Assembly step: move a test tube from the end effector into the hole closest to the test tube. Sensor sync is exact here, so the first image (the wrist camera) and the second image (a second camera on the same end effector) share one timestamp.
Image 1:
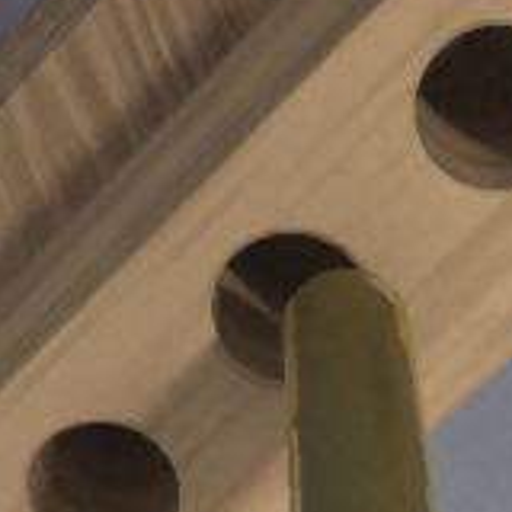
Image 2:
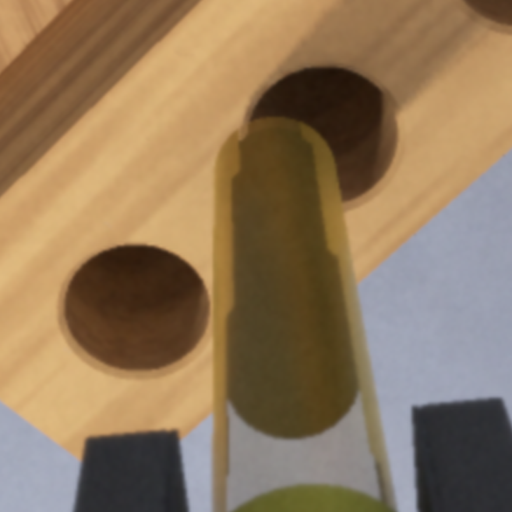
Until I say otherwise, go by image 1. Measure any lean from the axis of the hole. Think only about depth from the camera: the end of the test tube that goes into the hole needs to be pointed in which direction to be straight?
Away from the camera
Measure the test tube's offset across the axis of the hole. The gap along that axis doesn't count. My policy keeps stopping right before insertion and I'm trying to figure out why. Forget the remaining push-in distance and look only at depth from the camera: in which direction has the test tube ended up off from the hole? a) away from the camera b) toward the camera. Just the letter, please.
b
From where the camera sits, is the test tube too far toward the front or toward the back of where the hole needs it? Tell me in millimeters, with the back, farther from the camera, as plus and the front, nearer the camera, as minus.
-0.9 mm
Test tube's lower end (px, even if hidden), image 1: (346, 323)
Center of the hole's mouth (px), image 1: (291, 312)
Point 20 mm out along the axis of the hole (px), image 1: (292, 381)
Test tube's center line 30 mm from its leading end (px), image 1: (360, 464)
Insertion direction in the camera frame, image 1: [-0.09, -0.51, 0.85]
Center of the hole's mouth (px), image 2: (323, 140)
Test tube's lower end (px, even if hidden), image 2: (274, 172)
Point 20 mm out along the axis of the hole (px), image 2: (335, 214)
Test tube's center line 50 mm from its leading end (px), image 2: (290, 354)
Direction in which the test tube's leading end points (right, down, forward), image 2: [-0.08, -0.43, 0.90]
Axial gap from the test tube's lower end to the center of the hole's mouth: 6.4 mm
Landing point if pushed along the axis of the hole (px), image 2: (272, 149)
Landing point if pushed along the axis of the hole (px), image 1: (344, 302)
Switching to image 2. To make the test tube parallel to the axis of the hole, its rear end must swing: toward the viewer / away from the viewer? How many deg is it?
Away, 5.6 degrees
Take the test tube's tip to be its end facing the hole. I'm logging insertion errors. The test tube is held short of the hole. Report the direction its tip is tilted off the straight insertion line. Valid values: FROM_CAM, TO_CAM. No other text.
FROM_CAM
